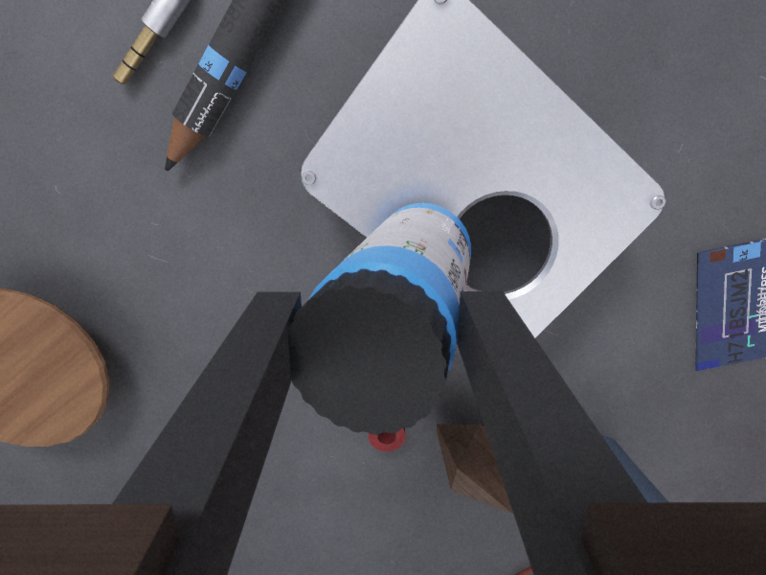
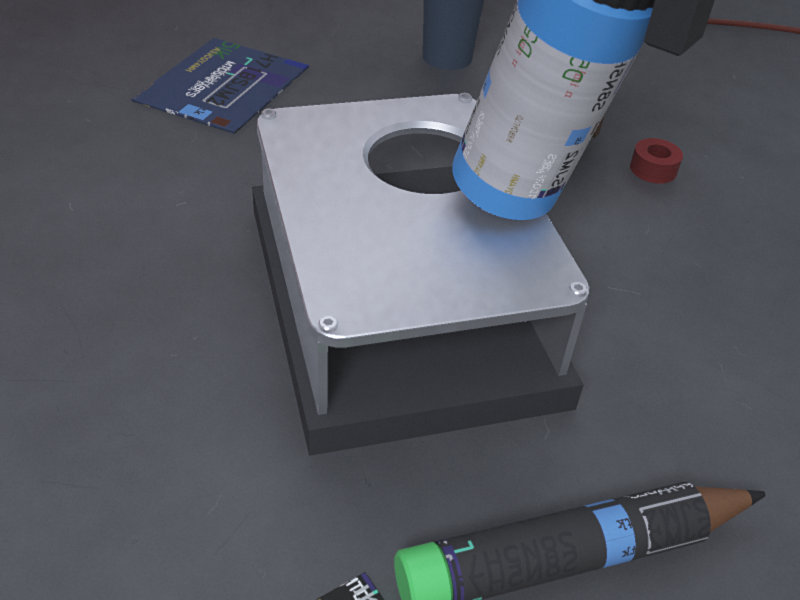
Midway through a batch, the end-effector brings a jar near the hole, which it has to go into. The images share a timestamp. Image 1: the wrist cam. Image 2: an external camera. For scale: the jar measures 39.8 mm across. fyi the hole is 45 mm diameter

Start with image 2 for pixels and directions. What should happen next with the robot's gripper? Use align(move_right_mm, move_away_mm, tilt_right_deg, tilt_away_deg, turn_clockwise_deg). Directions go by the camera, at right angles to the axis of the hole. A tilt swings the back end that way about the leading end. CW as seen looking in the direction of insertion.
align(-29.6, 17.4, -12, 6, 0)
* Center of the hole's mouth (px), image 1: [501, 248]
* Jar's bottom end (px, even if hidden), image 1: [423, 249]
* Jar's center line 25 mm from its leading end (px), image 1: [414, 266]
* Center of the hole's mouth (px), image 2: [426, 155]
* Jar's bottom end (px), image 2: [503, 182]
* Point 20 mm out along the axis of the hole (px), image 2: [431, 109]
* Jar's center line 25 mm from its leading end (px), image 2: [527, 131]
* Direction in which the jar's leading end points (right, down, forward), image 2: [-0.25, 0.60, 0.76]
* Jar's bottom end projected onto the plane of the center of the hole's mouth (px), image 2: [501, 192]
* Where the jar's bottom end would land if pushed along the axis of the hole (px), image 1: [422, 246]
